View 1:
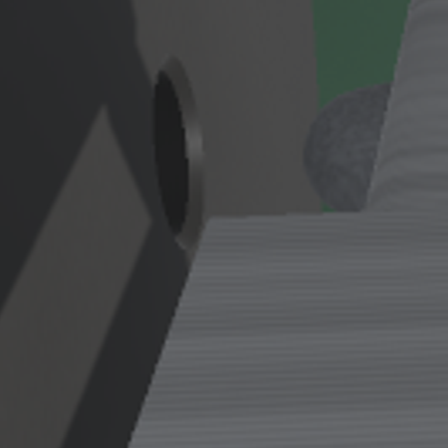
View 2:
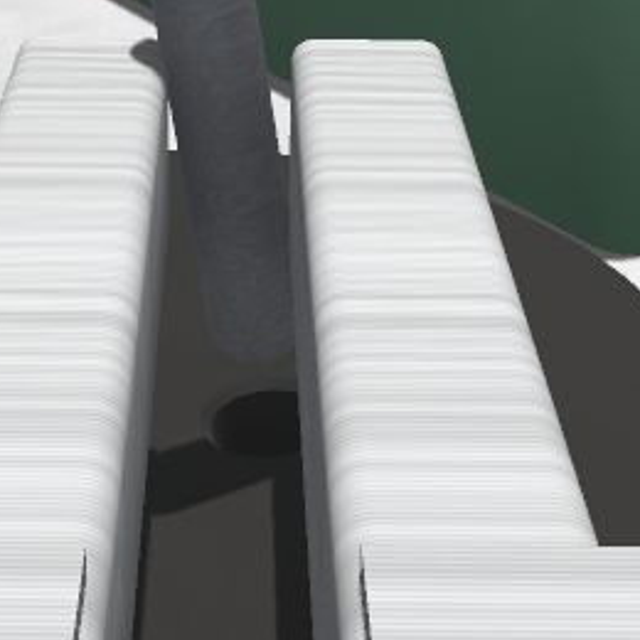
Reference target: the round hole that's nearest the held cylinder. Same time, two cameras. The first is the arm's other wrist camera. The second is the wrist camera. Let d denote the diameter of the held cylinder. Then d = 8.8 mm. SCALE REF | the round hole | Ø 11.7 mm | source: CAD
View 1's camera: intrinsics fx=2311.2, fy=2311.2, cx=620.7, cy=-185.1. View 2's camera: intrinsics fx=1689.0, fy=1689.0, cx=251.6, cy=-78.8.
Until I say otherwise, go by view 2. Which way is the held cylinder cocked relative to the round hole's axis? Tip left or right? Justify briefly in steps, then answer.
Tip at (263, 353)
30 mm back along its center line: (211, 50)
If it were straight, that would be at (242, 47)
The difference has a component of 30.5 px left
At about 11.57 px/mm, that's 30.5 / 11.57 = 2.6 mm
Its back end leans asin(2.6 / 30) = 5° that way, so its tip points right
=> Right

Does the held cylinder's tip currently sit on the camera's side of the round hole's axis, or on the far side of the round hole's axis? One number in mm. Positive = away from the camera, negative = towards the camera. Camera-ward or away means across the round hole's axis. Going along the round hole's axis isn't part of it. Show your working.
View 2: tip at (263, 353), round hole at (270, 415)
View 1: tip at (307, 166), round hole at (179, 151)
Let g be the gap along the axis, d the offset away from view 2's camera, and s the offset to the right in view 2
s ≈ -0.2 mm
In view 2 it looks 5.4 mm out along the axis: 0.84 g + 0.54 d = 5.4
In view 1 it looks 1.9 mm across the axis (down is positive): -0.45 d + 0.9 s = 1.9
Solving: g = 9.4 mm, d = -4.6 mm
=> -4.6

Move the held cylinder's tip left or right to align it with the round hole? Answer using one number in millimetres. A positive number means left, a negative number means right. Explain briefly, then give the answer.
Tip at (263, 353), round hole at (270, 415)
Gap along the axis ≈ 9.6 mm
Pushed straight in, it lands at (269, 444)
Its miss has a component of 2.1 px left
Scale that way ≈ 10.58 px/mm
Offset = 2.1 / 10.58 = 0.2 mm
=> -0.2
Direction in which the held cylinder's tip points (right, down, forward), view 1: [-0.98, 0.20, 0.07]
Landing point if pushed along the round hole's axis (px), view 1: (166, 182)

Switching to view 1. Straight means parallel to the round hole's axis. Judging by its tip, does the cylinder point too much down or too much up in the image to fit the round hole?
down

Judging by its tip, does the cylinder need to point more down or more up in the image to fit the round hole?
up
